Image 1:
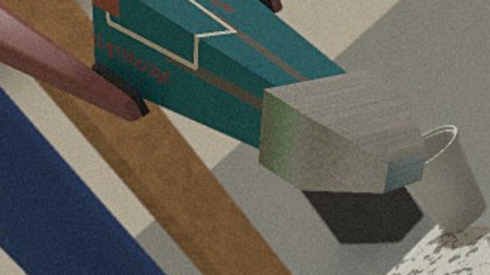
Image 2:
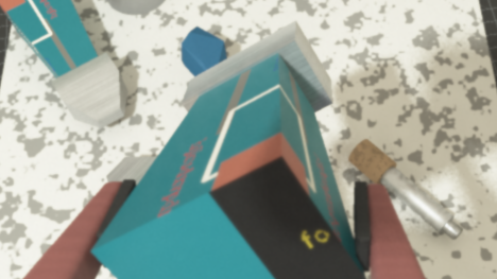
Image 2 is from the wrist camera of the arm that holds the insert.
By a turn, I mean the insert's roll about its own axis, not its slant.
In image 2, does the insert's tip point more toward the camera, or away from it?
away
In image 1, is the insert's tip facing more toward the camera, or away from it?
toward
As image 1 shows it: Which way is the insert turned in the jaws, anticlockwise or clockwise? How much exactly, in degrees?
29.1° clockwise
